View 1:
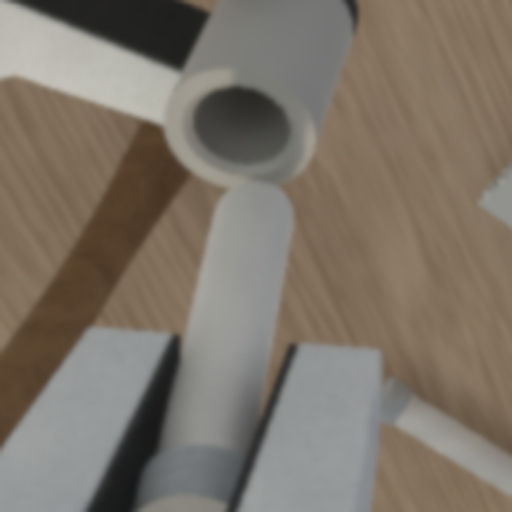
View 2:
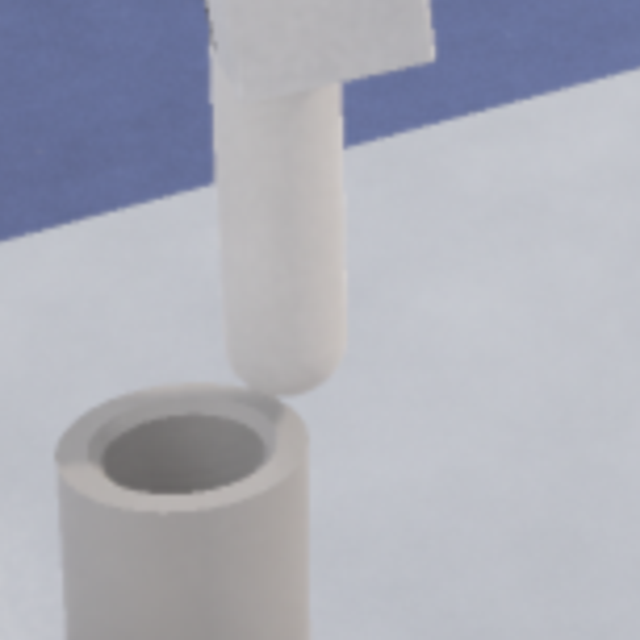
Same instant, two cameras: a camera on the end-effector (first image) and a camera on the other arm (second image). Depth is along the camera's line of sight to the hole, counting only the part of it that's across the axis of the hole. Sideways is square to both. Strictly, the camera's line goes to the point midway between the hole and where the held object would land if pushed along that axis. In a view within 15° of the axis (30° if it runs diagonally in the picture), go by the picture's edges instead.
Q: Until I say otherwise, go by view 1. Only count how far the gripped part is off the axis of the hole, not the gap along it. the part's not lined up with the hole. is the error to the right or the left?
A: to the right
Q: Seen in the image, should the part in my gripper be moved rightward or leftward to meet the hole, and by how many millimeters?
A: Leftward, 4 mm
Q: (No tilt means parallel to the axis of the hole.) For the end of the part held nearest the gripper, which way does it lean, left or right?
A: right
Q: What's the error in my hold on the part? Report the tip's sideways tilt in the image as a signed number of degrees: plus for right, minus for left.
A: -6°
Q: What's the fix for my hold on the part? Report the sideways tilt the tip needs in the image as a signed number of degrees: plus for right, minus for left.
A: 6°
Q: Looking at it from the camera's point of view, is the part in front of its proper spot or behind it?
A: behind
